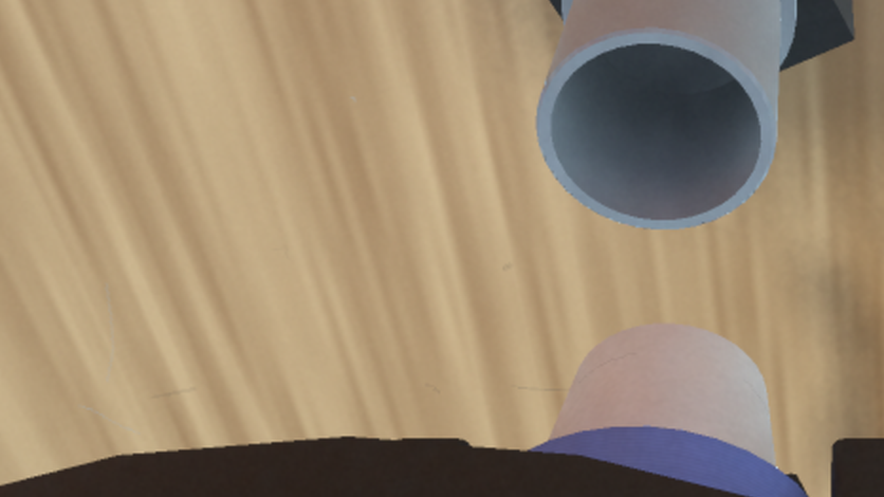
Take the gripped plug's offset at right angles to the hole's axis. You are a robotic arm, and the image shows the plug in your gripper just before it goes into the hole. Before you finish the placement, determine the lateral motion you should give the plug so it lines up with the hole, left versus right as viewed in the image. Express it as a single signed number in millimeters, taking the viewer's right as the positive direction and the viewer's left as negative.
-5.7 mm
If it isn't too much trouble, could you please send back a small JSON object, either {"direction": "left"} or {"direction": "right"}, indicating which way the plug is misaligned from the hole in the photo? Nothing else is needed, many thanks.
{"direction": "right"}
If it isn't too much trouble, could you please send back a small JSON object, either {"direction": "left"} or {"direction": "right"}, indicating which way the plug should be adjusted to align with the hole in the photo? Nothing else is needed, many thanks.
{"direction": "left"}
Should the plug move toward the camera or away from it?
toward
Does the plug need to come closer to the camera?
Yes.
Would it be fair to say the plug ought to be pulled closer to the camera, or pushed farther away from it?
pulled
